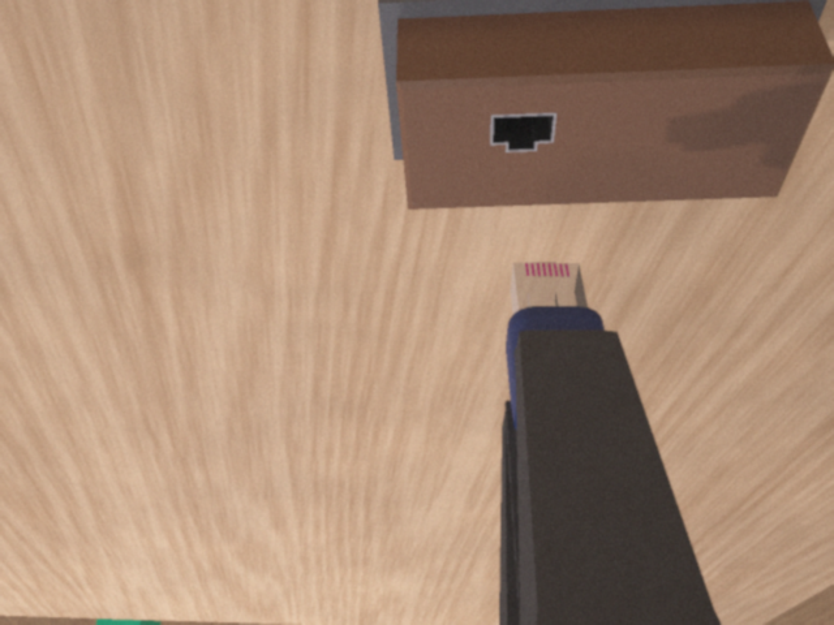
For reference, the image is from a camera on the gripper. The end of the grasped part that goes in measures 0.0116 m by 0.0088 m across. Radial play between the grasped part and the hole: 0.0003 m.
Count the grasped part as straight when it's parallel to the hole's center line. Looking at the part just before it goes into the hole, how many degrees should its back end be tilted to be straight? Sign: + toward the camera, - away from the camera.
-12.7°
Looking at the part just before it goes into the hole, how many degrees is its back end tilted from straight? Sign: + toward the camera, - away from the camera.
+12.7°
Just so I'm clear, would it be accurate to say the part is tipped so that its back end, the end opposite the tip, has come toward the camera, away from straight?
Yes
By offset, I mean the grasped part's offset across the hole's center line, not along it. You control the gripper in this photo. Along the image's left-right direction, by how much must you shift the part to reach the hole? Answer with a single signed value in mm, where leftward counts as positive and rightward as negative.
+1 mm
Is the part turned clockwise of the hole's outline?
Yes.
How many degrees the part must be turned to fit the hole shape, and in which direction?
2.9° counterclockwise
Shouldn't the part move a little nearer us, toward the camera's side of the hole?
Yes
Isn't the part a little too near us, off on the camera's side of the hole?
No
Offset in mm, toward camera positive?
-1 mm
